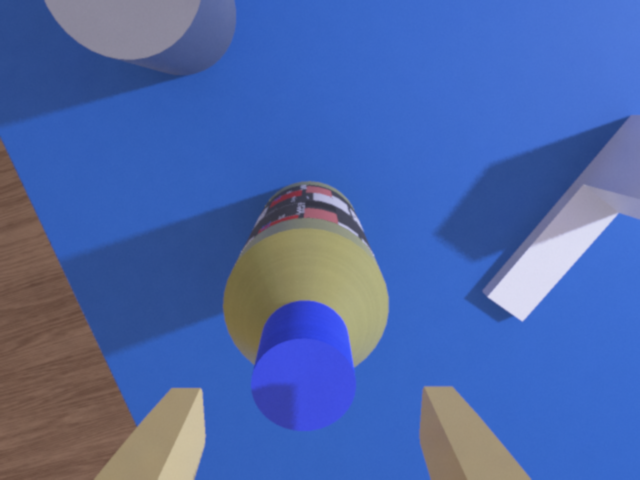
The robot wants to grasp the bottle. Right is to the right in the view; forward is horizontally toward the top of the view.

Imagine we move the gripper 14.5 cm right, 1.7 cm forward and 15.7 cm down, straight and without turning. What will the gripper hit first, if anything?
The bottle

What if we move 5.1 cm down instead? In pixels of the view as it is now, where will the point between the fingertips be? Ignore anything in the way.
(312, 315)

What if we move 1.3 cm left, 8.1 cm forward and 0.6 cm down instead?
(243, 16)

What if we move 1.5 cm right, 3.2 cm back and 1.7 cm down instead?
(368, 473)
